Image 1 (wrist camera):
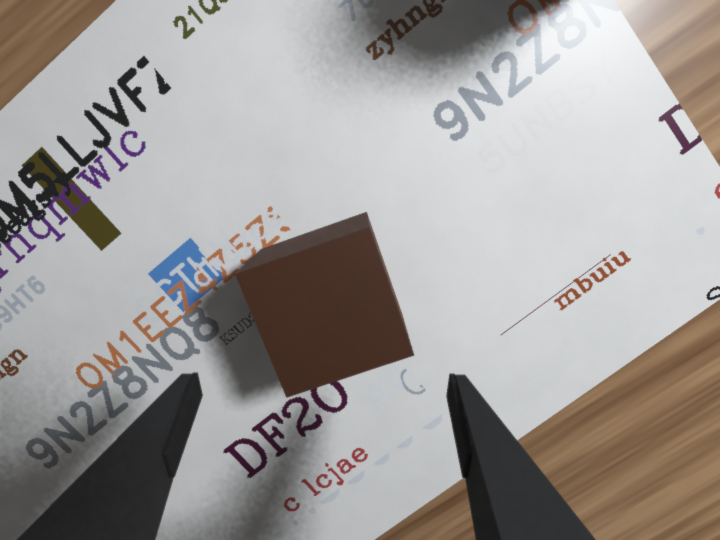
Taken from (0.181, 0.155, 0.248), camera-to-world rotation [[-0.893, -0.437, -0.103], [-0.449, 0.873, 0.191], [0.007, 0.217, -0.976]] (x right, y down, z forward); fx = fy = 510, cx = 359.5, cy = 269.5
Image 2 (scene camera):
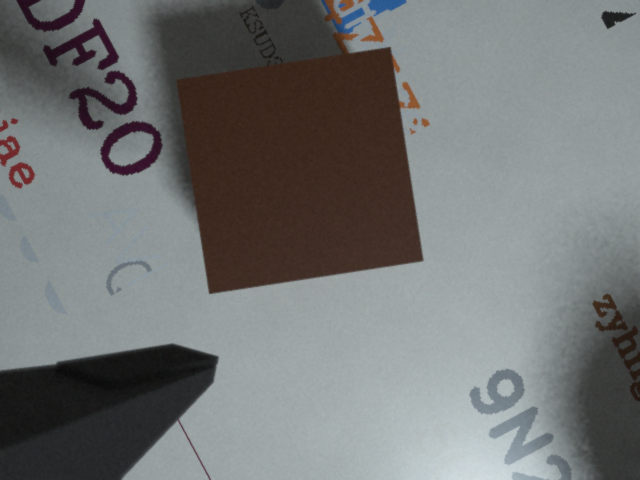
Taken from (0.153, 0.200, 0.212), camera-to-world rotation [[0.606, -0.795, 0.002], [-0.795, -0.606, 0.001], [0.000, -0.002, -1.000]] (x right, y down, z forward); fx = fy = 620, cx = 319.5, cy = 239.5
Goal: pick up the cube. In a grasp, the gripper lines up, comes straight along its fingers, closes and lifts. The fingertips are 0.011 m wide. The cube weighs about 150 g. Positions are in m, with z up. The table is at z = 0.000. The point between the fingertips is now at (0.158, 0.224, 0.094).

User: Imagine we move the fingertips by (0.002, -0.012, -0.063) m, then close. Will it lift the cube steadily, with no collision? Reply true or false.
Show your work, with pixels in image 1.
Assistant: Open fingertips: (249, 296) and (431, 297)
Their height above the table: 0.031 m
Way in: clear.
The fingers overlap it by 0.028 m from their tips.
Width at the pads: 0.064 m
Once gripped, the pads press on it about 15° from head-on.
Weight: about 150 g
Center of mass: (329, 296)
The pads can hold that.
Answer: true
